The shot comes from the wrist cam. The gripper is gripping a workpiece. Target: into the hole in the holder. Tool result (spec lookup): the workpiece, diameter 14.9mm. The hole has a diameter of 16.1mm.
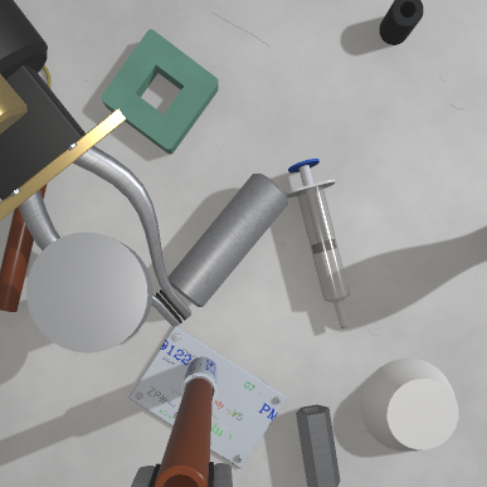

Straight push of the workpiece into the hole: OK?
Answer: Yes. It's lined up and straight, so guide it straight in.
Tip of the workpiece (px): [198, 391]
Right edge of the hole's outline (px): [214, 390]
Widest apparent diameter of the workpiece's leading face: 28 px
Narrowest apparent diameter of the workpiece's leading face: 27 px
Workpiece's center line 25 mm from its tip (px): [196, 405]
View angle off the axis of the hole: 14.1°
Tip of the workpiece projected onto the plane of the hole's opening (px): [198, 391]
